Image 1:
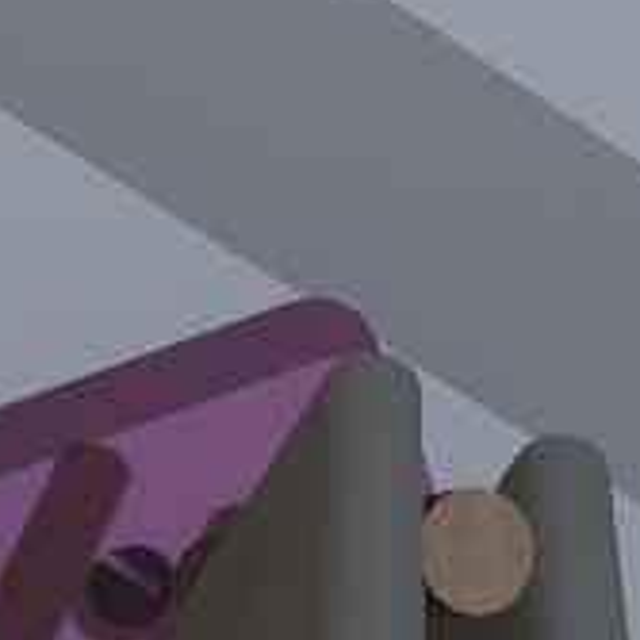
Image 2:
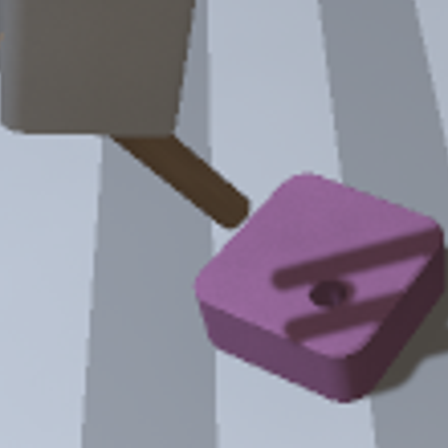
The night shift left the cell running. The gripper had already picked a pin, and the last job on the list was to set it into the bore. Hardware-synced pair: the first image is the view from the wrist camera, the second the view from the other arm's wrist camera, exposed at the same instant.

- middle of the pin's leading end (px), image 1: (218,583)
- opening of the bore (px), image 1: (132,589)
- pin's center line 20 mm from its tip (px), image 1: (313,571)
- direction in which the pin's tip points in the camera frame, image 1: [-0.33, 0.30, 0.89]
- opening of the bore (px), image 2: (327,292)
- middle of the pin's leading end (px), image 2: (235,212)
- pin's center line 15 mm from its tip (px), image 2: (174,162)
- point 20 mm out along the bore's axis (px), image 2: (314,213)
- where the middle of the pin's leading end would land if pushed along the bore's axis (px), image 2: (260,318)
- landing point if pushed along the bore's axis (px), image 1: (178,430)

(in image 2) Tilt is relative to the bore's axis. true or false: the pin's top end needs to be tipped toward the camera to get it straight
false

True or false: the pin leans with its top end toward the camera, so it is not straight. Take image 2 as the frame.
True

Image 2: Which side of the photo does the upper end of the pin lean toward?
The left.

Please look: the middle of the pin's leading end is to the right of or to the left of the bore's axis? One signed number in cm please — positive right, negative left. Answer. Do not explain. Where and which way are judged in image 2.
-1.25

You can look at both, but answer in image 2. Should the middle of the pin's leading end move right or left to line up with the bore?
right

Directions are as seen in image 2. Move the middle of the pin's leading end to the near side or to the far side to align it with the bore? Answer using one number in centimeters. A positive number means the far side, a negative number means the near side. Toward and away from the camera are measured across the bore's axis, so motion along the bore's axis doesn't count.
0.30

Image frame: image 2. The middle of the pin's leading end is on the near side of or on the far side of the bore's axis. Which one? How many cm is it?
near side, 0.30 cm
